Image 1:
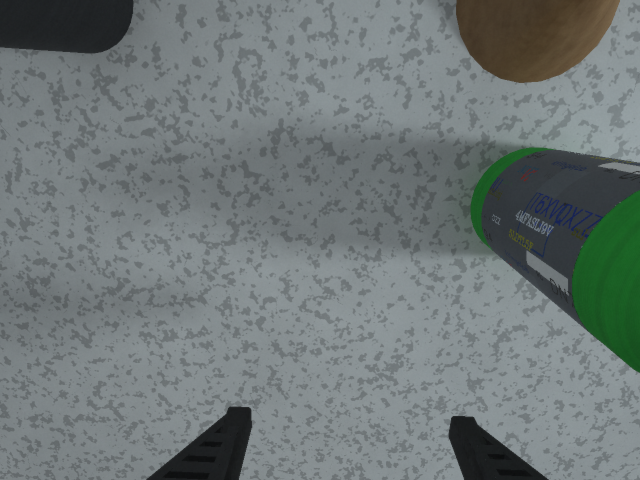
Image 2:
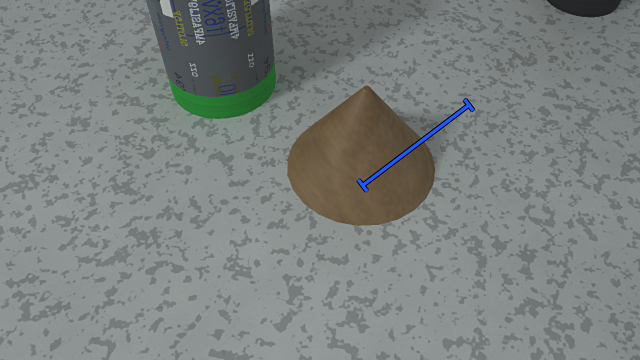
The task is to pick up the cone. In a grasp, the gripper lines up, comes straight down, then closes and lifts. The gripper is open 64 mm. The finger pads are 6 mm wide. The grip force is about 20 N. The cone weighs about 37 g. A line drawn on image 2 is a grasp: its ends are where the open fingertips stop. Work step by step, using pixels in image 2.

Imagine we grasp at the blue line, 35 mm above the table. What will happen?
Open fingertips: (362, 185) and (468, 105)
Way in: clear.
Between the pads: nothing. They close 14 mm to the side of it.
Answer: The fingers miss it, and close on air.
